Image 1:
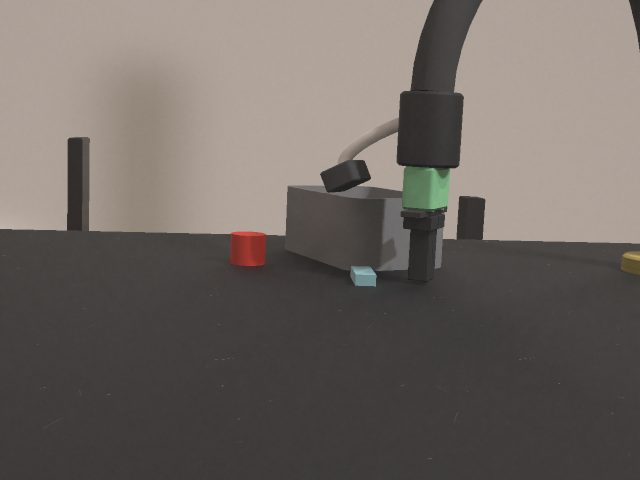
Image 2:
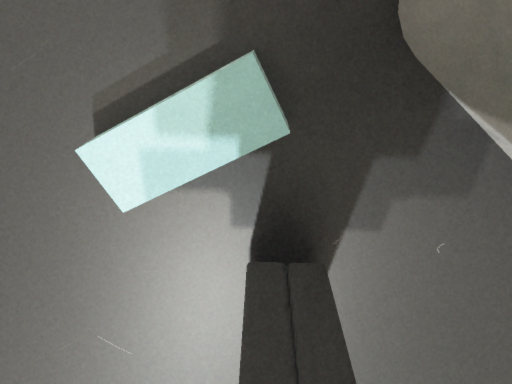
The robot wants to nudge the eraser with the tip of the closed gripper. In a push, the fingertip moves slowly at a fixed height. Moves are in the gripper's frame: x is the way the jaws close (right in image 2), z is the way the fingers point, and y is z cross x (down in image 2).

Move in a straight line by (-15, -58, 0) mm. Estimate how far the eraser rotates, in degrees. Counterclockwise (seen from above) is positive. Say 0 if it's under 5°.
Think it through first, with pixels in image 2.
The push goes from (284, 285) to (242, 122).
In image 2, it goes mostly up.
The center of mass is at (185, 135).
The push's line passes right of the center of mass.
Pushing up, right of the center of mass, turns it counterclockwise.
Answer: 38
